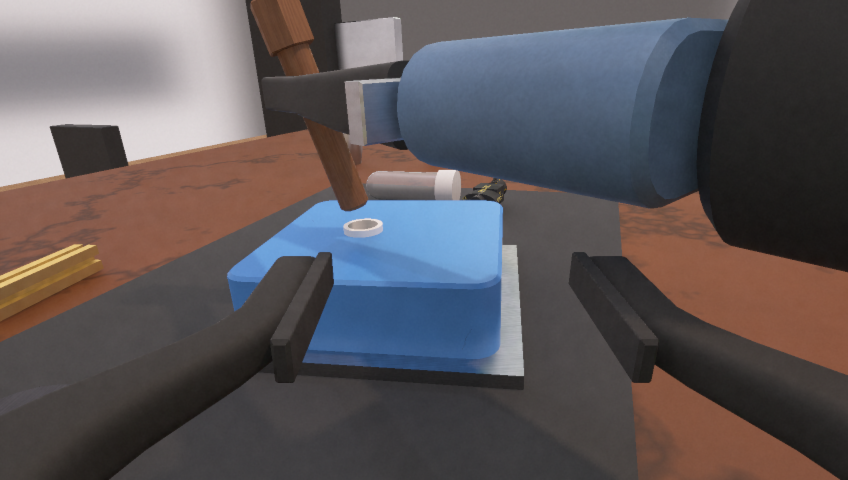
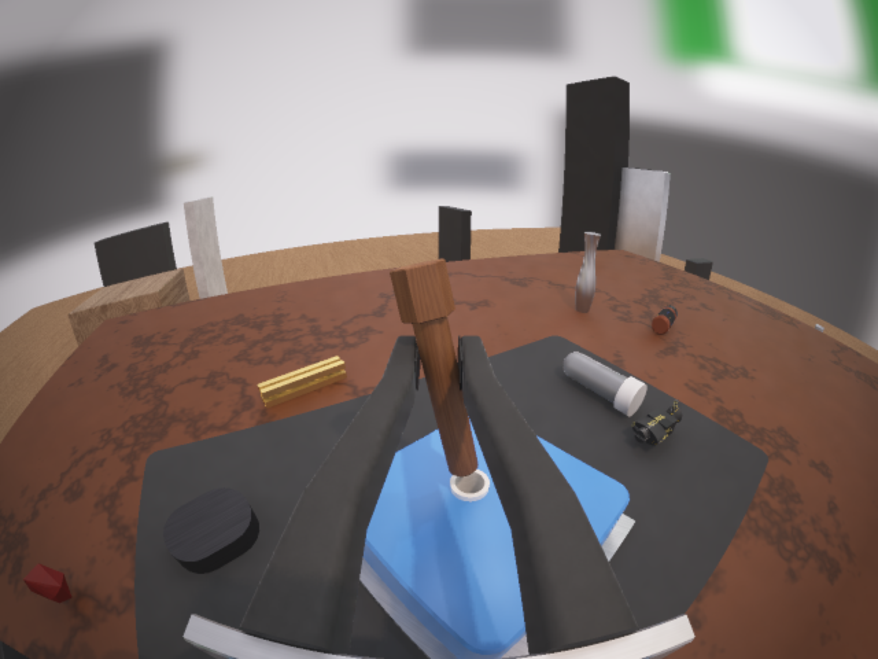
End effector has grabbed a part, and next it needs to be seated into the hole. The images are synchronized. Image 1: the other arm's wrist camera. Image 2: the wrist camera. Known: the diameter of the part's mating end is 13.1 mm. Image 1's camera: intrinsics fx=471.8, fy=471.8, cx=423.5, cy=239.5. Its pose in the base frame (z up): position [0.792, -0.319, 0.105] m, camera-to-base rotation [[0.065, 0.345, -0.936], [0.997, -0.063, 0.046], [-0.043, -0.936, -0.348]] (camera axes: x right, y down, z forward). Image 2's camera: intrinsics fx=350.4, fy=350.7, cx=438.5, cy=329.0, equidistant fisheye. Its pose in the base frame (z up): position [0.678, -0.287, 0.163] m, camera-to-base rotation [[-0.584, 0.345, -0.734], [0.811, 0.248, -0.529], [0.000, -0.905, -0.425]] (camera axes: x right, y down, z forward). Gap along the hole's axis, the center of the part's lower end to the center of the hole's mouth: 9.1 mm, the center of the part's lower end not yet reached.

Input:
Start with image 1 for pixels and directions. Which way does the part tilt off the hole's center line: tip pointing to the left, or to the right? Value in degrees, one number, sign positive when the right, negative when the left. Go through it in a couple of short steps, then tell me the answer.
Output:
Tip at (355, 207)
50 mm back along its center line: (311, 96)
If it were straight, that would be at (344, 90)
The difference has a component of 33.6 px to the left
At about 2.47 px/mm, that's 33.6 / 2.47 = 13.6 mm
Its upper end leans asin(13.6 / 50) = 16° that way, so its tip points to the right
Answer: 16
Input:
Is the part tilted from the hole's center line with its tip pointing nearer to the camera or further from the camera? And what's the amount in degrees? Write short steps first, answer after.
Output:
If it were straight, the part would be seen about 74° from end-on
It's seen about 78° from end-on
Its upper end leans 78 - 74 = 4° further from the camera, so its tip points nearer to the camera
Answer: 4 degrees nearer
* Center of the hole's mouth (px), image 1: (363, 224)
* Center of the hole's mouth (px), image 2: (469, 482)
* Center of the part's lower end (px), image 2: (464, 469)
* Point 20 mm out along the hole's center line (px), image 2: (472, 451)
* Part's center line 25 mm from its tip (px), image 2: (453, 422)
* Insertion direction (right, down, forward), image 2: [0.00, 0.91, 0.43]
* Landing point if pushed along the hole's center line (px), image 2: (463, 482)
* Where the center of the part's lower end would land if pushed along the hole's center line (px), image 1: (357, 226)
